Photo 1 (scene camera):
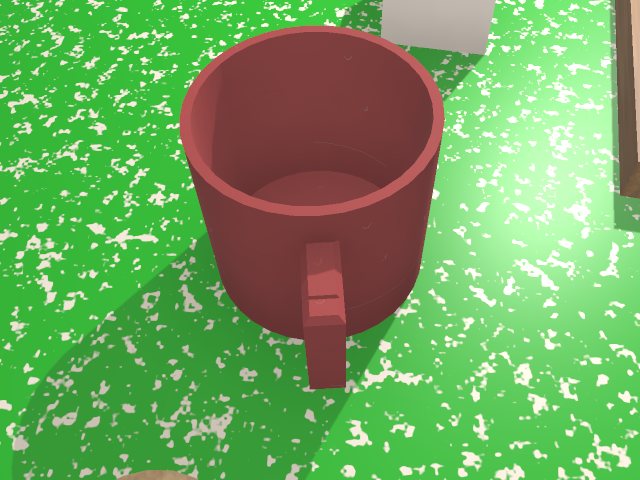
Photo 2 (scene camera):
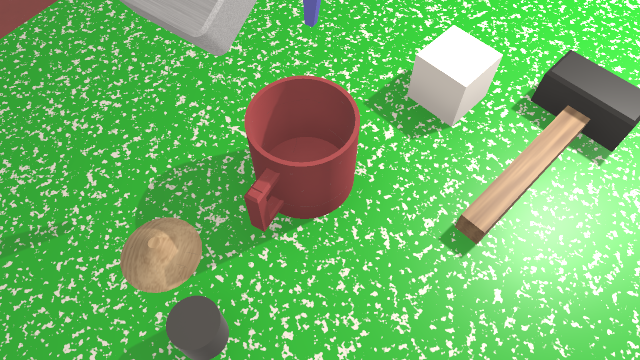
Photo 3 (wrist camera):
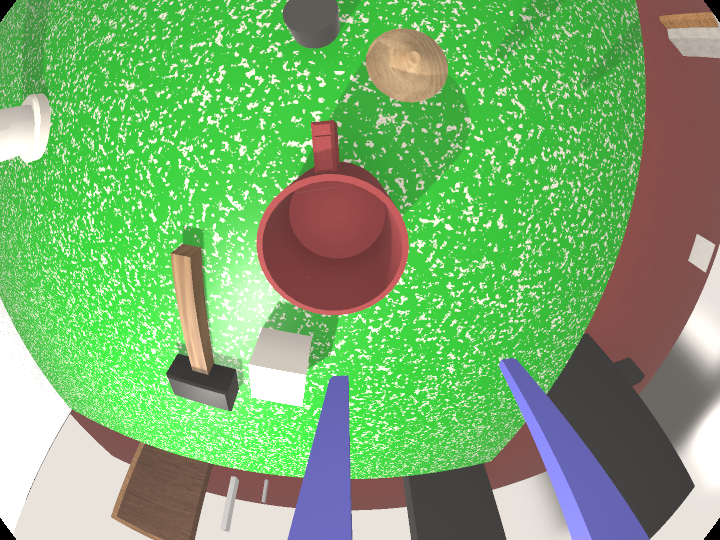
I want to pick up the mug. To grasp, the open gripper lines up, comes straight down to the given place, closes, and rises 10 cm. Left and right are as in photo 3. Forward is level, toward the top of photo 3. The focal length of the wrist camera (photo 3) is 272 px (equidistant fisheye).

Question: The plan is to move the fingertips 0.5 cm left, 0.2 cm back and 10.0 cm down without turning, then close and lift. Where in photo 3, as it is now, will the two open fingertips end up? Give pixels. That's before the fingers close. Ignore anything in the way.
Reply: (340, 264) and (429, 261)

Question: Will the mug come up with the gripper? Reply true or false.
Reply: true
